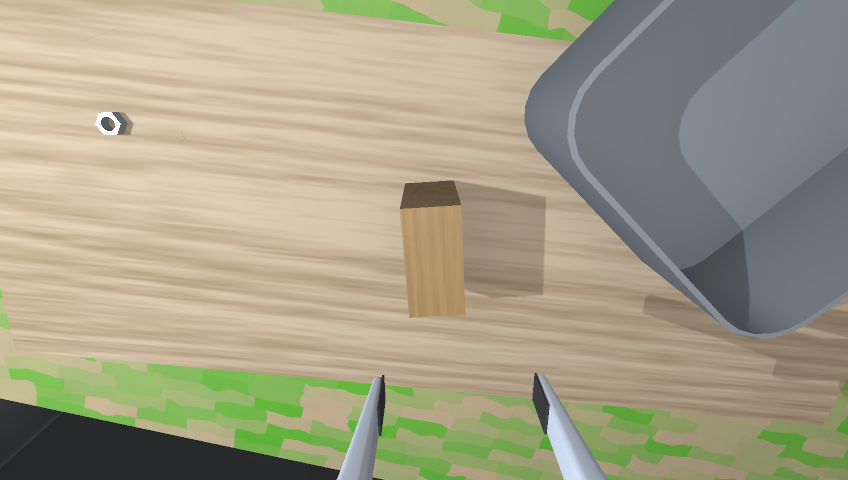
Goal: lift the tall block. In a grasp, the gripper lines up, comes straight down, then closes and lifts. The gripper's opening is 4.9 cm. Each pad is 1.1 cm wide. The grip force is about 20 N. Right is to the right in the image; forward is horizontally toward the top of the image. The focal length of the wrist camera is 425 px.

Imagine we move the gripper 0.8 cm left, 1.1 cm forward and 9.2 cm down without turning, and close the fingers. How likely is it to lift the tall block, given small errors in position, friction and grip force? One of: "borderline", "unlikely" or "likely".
borderline
